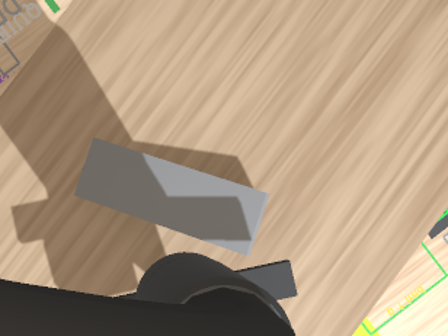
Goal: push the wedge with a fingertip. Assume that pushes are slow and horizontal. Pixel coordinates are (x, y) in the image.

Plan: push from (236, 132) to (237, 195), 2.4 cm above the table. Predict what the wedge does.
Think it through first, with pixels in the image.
In the image, it goes mostly down.
The center of mass is at (190, 202).
The push's line passes right of the center of mass.
Pushing down, right of the center of mass, turns it clockwise.
Answer: It slides, and turns clockwise by about 10° (seen from above).
